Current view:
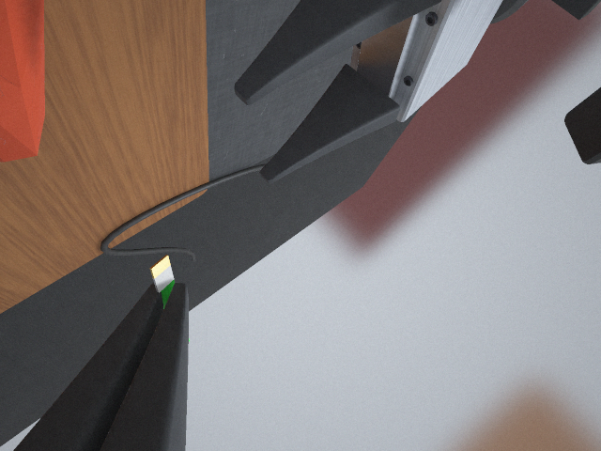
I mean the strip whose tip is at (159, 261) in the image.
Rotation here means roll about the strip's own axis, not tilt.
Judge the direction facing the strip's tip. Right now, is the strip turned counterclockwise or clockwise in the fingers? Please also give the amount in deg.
28° clockwise
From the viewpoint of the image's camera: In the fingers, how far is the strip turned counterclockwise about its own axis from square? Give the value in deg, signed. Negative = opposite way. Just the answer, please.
-28
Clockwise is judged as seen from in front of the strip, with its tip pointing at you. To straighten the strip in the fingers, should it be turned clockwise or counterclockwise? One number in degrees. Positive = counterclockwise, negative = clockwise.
28
